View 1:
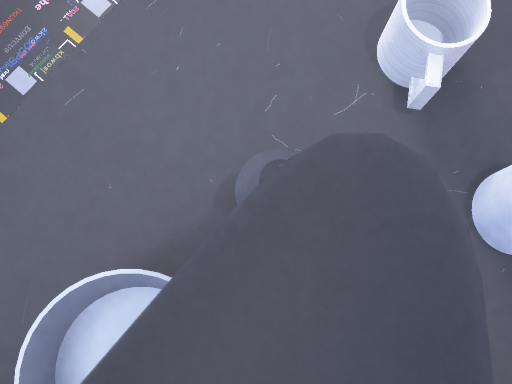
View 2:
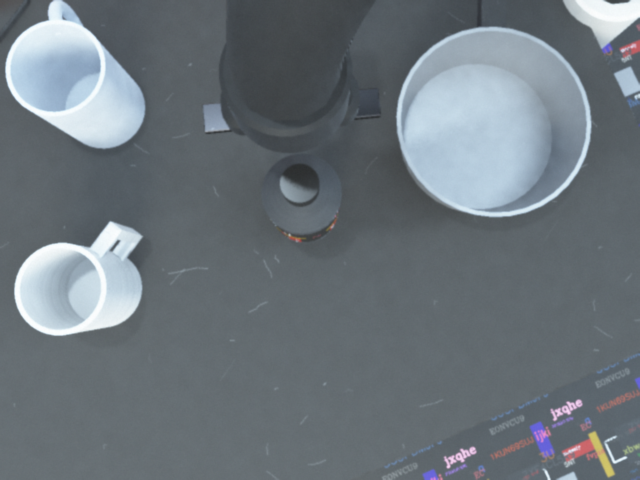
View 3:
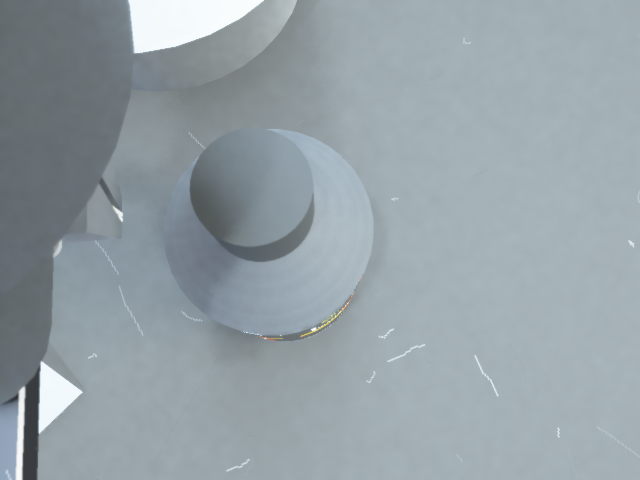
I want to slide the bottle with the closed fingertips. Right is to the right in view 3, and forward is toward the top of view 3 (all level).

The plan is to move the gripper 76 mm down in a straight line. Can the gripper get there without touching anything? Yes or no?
No
